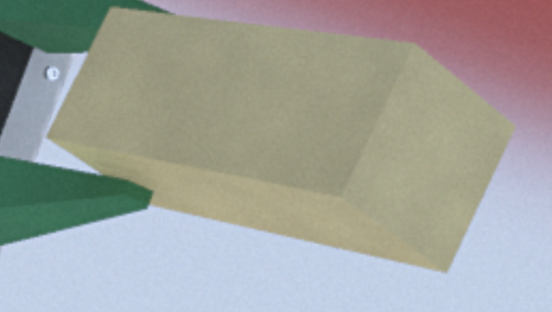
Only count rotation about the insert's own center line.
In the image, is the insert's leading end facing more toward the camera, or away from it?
Toward
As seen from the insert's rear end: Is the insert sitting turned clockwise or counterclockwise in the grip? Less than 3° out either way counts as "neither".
Counterclockwise
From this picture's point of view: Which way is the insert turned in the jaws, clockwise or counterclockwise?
Clockwise
